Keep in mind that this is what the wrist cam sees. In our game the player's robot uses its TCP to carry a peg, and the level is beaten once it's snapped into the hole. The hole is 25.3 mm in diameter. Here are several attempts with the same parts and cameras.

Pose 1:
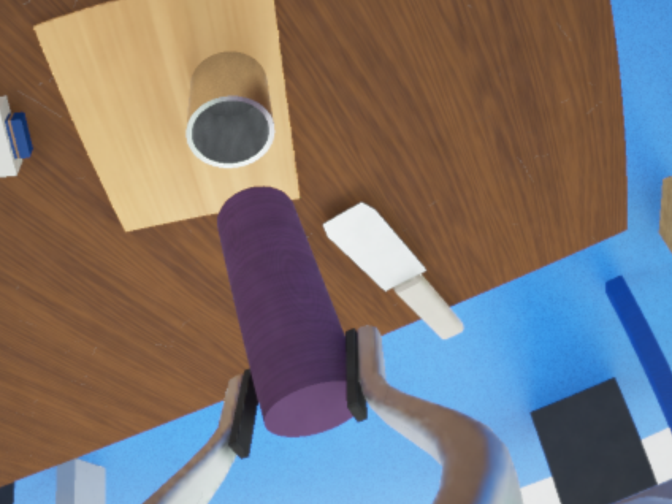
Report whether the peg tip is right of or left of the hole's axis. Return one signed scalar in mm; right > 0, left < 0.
6

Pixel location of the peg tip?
x=256, y=218

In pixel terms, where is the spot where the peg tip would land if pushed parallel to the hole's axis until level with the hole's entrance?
x=251, y=164

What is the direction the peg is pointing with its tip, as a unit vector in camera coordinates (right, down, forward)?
[-0.30, -0.76, 0.58]

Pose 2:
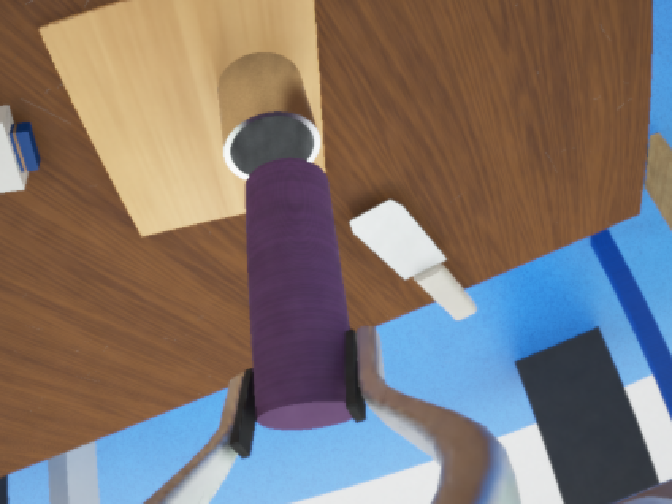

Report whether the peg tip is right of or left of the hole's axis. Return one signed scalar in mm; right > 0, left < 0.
2

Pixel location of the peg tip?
x=286, y=186

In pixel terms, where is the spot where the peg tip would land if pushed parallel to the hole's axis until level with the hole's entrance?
x=280, y=160

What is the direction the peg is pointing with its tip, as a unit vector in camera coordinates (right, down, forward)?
[-0.12, -0.89, 0.43]

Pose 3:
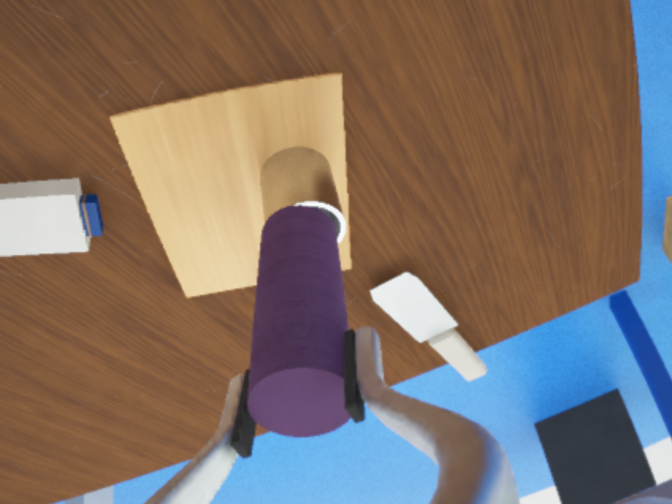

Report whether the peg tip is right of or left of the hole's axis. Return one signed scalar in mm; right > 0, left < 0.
-3

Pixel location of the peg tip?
x=299, y=238

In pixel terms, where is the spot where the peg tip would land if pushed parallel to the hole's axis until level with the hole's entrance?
x=293, y=207

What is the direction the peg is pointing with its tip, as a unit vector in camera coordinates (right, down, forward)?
[-0.07, -0.66, 0.75]

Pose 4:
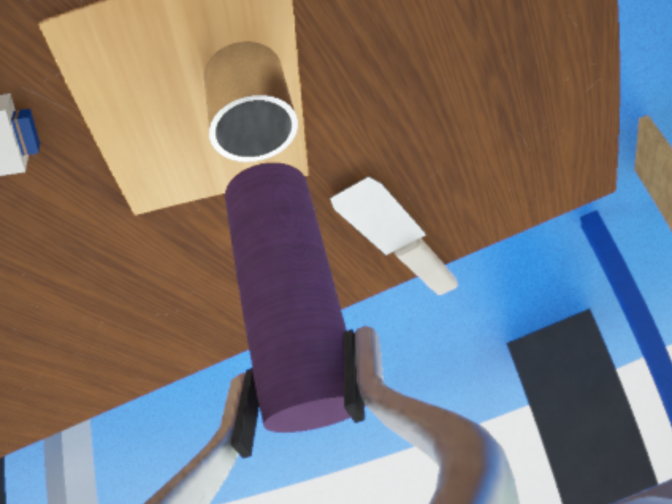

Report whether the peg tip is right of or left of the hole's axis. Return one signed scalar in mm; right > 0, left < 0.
0

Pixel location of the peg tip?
x=266, y=191

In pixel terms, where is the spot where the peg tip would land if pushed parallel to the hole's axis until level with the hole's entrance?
x=253, y=130

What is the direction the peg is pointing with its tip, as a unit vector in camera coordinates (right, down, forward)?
[-0.23, -0.87, 0.43]

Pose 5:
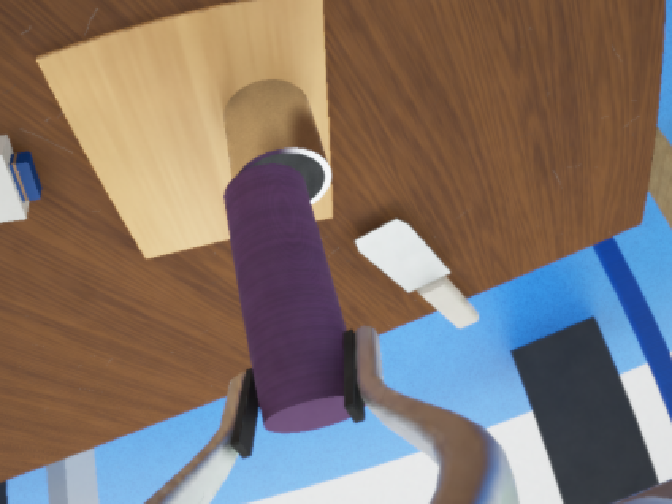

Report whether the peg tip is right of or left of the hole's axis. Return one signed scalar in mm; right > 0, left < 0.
-6

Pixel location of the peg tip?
x=265, y=193

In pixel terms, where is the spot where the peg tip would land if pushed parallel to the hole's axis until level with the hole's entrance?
x=264, y=192

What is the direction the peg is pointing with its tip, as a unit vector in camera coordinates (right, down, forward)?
[-0.24, -0.87, 0.44]

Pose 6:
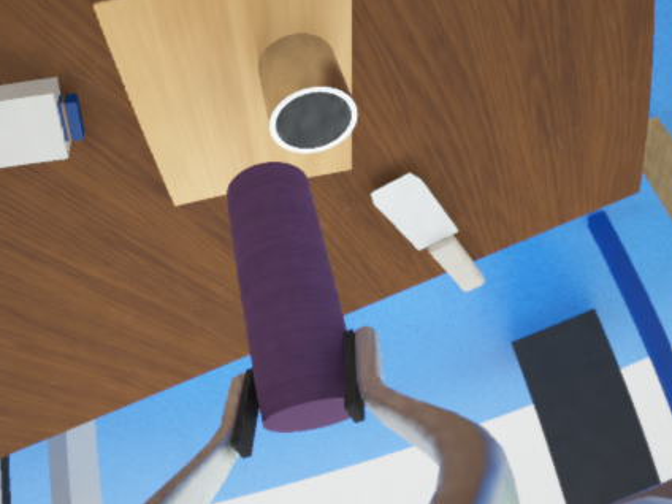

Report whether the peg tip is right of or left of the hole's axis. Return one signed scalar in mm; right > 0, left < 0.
-19

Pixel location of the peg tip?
x=267, y=190

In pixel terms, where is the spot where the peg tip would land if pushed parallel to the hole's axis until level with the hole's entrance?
x=256, y=132

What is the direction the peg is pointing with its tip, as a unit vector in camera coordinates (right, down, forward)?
[-0.22, -0.88, 0.43]

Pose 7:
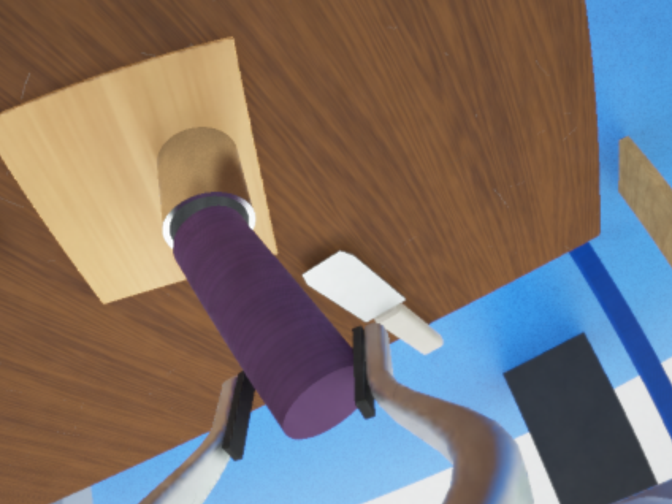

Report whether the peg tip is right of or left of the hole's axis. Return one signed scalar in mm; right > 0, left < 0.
-1

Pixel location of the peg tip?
x=209, y=240

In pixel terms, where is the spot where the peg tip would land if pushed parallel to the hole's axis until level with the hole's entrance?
x=208, y=230

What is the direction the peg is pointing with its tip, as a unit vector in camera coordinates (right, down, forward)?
[-0.55, -0.63, 0.55]

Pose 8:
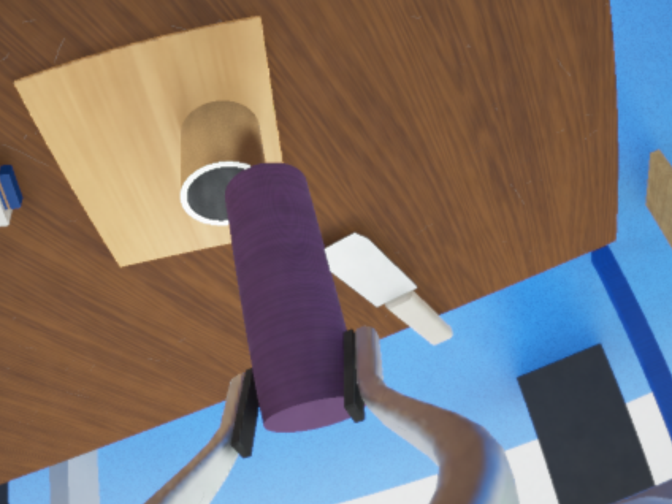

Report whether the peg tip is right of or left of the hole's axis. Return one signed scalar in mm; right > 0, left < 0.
12

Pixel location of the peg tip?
x=266, y=191

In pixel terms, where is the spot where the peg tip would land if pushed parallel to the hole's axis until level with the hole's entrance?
x=262, y=166

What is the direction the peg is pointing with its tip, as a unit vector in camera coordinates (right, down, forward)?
[-0.23, -0.87, 0.43]
